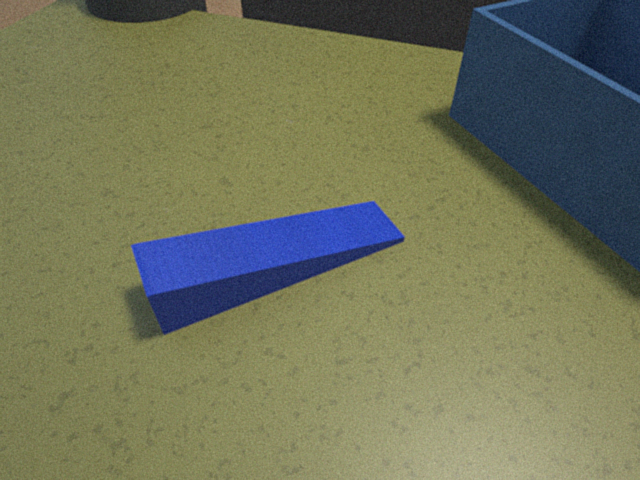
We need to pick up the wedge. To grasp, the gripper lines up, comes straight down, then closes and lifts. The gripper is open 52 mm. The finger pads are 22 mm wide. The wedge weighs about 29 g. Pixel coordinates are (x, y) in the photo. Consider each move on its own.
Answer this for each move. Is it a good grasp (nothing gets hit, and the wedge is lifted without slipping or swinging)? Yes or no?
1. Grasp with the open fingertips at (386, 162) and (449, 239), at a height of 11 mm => No
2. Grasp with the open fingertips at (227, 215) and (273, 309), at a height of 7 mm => Yes
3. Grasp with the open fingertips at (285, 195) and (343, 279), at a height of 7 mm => Yes
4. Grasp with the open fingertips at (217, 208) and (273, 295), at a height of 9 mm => Yes
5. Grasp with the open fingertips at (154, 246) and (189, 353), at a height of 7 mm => Yes
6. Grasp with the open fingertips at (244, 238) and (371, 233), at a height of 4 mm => No
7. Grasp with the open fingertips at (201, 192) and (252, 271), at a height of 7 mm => No
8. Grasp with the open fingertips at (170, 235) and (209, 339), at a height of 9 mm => Yes
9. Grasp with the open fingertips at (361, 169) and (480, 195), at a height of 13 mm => No
